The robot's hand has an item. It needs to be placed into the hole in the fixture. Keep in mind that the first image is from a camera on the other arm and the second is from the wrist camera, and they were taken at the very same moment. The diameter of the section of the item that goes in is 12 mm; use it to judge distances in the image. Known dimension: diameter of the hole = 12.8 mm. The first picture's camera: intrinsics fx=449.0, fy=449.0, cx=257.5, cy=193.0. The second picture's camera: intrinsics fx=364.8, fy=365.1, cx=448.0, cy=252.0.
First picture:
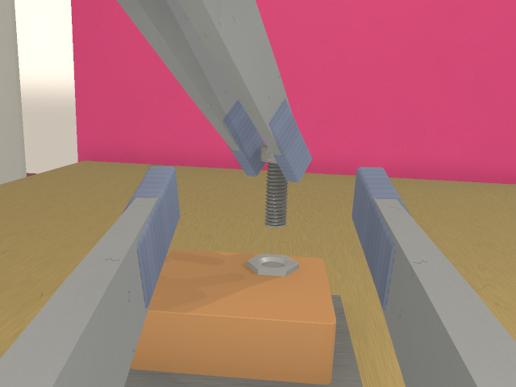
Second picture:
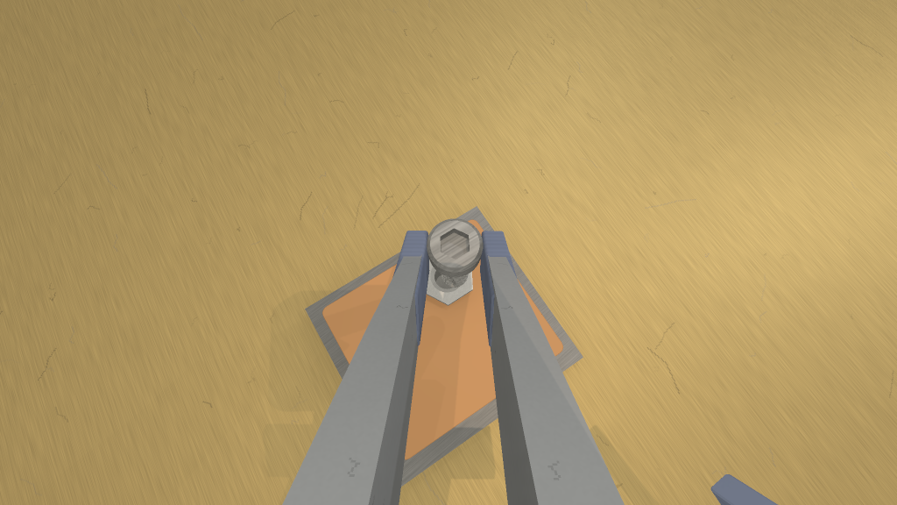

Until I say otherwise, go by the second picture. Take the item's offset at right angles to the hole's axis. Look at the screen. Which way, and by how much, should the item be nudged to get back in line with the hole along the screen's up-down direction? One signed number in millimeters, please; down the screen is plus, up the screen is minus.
-4 mm
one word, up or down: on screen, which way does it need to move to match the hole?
up
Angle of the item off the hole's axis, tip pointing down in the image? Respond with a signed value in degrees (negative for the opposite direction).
1
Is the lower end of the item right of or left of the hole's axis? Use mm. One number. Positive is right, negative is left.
3
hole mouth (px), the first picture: x=272, y=262
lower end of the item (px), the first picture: x=275, y=225
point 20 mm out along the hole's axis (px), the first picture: x=274, y=227
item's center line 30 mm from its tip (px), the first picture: x=277, y=169
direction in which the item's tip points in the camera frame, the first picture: [-0.04, 0.98, 0.18]
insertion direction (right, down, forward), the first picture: [-0.04, 0.98, 0.21]
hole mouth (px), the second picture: x=447, y=275
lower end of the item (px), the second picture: x=454, y=274
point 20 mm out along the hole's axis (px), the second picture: x=447, y=266
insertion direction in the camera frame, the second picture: [-0.01, 0.27, 0.96]
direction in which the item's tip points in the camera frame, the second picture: [0.01, 0.29, 0.96]
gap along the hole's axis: 23 mm
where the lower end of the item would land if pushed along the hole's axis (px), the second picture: x=453, y=284
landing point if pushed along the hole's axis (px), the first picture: x=273, y=265
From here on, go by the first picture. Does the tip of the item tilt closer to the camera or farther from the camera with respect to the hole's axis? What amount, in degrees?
closer, 2 degrees
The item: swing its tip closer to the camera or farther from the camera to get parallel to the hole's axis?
farther
